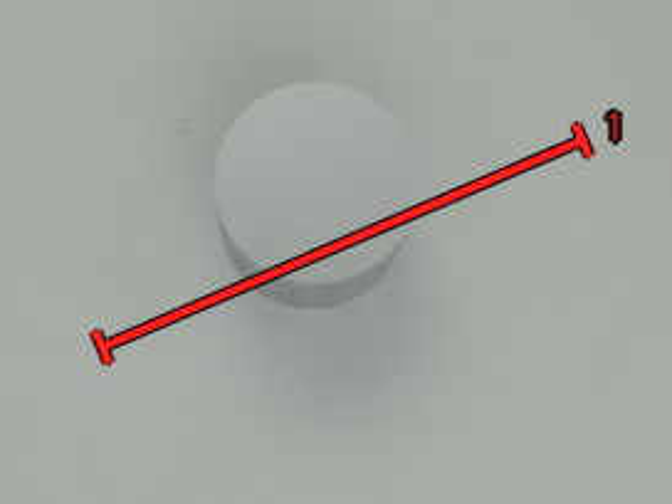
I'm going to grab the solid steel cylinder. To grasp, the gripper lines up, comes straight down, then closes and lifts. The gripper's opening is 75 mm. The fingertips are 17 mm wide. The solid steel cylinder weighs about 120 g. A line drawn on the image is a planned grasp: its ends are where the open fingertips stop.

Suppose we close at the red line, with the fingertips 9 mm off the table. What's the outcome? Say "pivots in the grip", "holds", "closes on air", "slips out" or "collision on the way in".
holds
